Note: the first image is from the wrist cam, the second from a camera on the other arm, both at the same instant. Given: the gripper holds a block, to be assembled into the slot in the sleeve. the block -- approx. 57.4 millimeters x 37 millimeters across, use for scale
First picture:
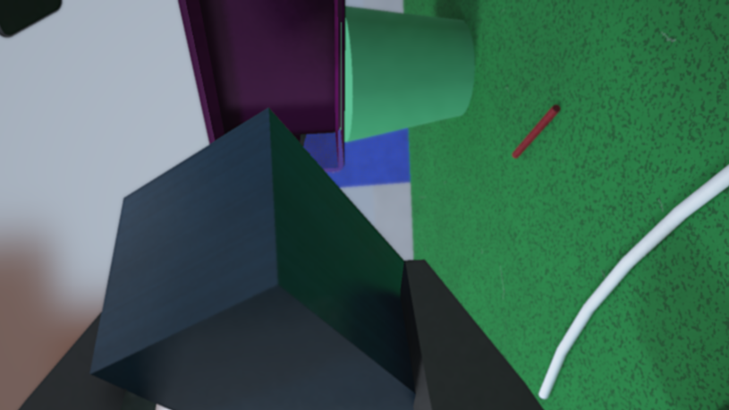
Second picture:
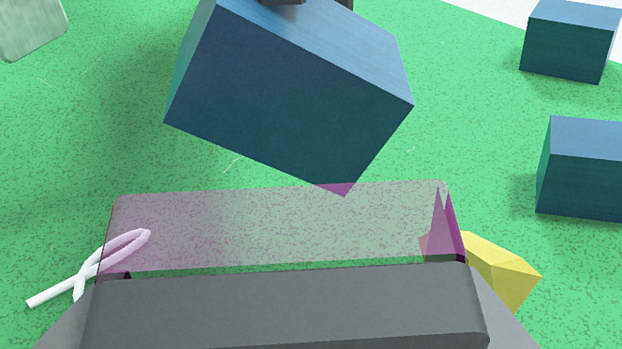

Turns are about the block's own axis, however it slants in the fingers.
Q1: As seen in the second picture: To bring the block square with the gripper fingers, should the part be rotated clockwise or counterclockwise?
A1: Counterclockwise
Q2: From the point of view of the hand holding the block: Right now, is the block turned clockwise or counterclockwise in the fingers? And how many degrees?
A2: Counterclockwise, 31°
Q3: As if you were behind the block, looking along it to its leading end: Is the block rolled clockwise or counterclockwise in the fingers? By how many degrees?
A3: Counterclockwise, 31°
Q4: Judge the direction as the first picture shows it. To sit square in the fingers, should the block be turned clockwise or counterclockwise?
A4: Clockwise
